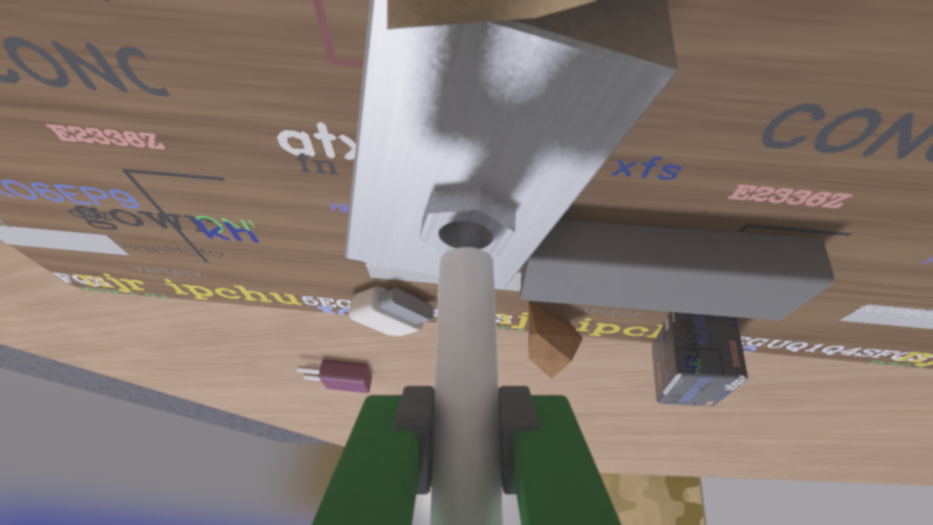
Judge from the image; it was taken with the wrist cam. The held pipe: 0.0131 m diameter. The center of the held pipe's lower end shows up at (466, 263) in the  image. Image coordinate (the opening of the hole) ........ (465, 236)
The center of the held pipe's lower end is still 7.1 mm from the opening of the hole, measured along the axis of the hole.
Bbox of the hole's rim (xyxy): [438, 220, 493, 250]
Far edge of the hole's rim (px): (464, 250)
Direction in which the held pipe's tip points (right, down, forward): [0.00, -0.83, 0.55]
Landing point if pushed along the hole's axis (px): (469, 238)
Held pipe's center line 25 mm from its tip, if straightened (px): (456, 364)

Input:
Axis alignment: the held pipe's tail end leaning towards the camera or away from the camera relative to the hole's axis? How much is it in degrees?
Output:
5° towards

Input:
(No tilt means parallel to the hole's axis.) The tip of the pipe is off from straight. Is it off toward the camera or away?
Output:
away

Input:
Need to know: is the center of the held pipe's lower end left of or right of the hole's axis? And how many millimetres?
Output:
0.8 mm right

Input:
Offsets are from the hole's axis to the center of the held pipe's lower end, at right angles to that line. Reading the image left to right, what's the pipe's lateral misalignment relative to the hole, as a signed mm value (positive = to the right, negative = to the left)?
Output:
+0.8 mm

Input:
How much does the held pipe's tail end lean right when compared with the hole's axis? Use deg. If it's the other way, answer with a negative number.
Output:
+5

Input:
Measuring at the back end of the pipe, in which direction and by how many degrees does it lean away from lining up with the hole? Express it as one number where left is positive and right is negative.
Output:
-5°
